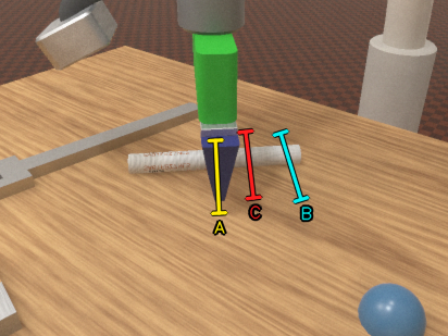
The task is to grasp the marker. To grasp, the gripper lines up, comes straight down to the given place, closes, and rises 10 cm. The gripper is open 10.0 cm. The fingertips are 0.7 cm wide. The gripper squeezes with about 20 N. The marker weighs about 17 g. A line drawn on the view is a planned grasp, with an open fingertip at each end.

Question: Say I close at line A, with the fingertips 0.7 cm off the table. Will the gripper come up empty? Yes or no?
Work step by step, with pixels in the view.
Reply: Open fingertips: [215, 140] and [219, 213]
Way in: clear.
The fingers overlap it by 0.9 cm from their tips.
Width at the pads: 1.5 cm
Once gripped, the pads press on it head-on.
Weight: about 17 g
Center of mass: [216, 158], 0.0 cm horizontally from the middle of where it's gripped
The pads can hold that.
Answer: No
